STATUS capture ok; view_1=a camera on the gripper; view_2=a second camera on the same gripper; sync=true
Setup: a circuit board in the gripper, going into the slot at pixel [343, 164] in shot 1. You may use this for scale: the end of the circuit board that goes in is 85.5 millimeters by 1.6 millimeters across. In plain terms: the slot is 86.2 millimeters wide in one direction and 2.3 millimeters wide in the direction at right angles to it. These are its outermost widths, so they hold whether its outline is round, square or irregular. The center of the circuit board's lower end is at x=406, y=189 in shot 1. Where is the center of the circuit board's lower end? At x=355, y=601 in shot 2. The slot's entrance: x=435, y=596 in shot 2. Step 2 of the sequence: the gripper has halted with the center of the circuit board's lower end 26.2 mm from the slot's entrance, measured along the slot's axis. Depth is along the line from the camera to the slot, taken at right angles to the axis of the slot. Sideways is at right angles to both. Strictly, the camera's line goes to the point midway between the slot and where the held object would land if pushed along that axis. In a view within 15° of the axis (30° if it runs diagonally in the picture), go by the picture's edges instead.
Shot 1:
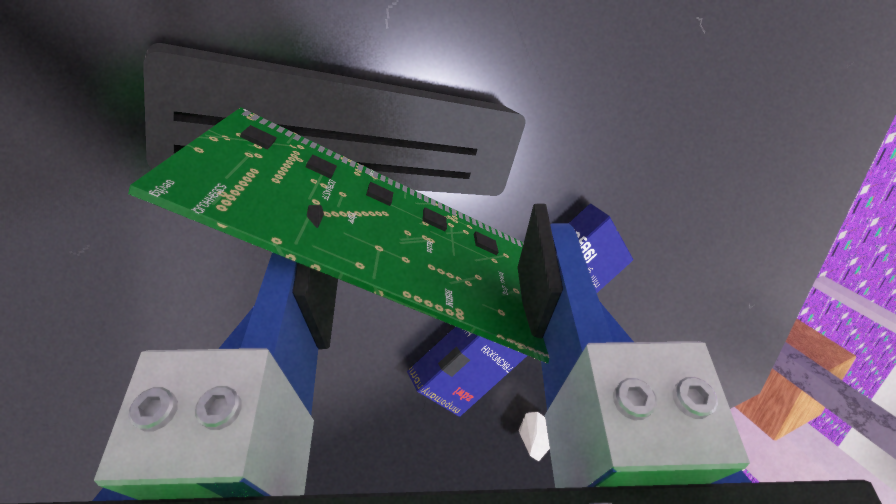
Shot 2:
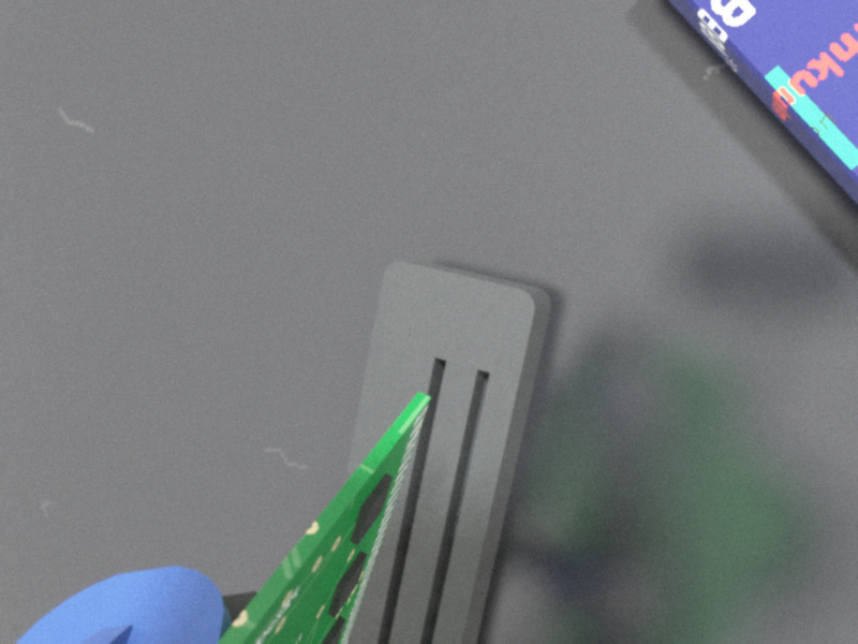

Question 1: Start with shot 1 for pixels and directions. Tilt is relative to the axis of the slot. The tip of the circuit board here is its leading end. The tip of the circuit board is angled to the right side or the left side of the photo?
It is angled to the right side.
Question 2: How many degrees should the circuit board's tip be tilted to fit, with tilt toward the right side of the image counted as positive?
-22°
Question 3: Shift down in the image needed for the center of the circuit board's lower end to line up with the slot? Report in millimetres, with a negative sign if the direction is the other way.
2
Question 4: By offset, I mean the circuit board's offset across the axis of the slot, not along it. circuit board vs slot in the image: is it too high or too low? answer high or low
high
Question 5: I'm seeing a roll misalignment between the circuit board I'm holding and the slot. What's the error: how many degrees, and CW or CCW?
14° CW
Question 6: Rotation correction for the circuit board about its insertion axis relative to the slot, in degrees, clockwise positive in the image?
-14
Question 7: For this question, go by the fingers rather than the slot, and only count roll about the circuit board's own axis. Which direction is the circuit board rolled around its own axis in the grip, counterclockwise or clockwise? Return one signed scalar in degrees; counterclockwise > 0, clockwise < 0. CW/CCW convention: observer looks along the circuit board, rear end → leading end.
-28
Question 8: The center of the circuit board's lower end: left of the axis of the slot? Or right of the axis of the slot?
Right
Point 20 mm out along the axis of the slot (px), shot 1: x=363, y=192
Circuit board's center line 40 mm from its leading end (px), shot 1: x=398, y=273
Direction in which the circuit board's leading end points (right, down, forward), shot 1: [-0.04, -0.50, 0.87]
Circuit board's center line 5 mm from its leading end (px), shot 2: x=339, y=626
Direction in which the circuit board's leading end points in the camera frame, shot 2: [0.40, -0.44, 0.80]
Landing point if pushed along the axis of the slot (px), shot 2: x=424, y=543
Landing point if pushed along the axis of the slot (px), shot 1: x=375, y=153
